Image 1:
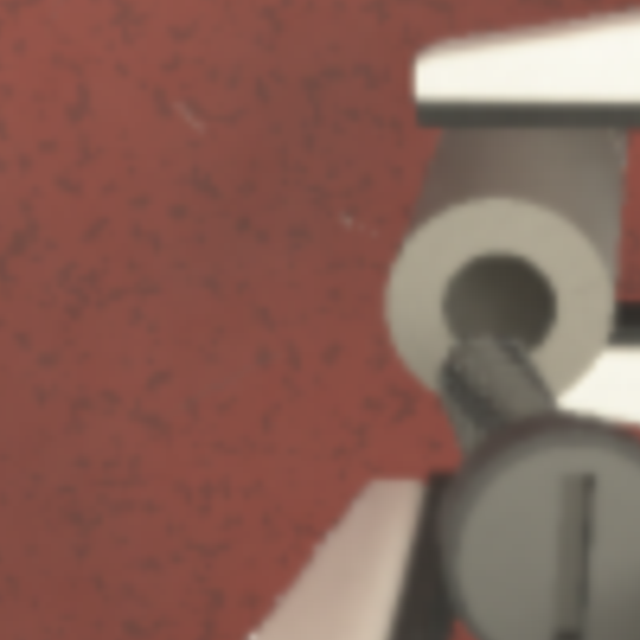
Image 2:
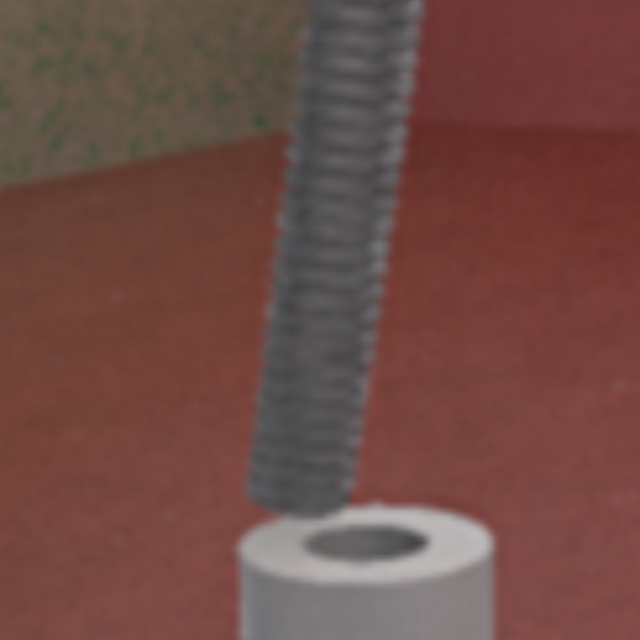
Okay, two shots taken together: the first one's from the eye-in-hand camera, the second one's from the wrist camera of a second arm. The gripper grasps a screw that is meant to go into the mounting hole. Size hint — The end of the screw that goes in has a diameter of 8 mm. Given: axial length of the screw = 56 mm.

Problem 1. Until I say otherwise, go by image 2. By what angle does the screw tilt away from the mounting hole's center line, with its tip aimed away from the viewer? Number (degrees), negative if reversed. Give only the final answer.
+10
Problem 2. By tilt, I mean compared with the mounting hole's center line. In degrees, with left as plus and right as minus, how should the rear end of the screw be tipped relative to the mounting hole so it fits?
+9°
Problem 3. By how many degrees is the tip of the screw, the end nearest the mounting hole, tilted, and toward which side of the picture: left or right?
9° to the left
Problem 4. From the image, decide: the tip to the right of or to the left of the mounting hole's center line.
Left
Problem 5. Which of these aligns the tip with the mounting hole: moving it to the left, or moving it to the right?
Right
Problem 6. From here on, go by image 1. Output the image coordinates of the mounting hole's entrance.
[499, 307]
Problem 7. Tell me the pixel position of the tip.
[486, 378]
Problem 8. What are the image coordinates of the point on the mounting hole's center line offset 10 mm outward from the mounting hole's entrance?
[490, 349]
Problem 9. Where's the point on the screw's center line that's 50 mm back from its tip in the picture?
[560, 533]
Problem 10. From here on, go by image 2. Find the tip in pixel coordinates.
[298, 496]
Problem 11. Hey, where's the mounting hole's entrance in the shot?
[366, 543]
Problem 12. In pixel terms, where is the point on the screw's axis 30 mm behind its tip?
[352, 96]
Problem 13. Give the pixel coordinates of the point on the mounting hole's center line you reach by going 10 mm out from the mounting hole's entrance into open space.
[363, 408]
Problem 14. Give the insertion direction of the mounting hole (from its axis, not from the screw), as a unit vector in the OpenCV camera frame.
[0.00, 0.97, 0.25]
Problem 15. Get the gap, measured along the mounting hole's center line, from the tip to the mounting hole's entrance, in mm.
3.3 mm
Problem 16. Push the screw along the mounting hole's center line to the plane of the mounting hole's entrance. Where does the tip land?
[299, 540]
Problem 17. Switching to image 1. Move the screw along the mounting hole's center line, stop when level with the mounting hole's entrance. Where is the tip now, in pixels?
[489, 364]
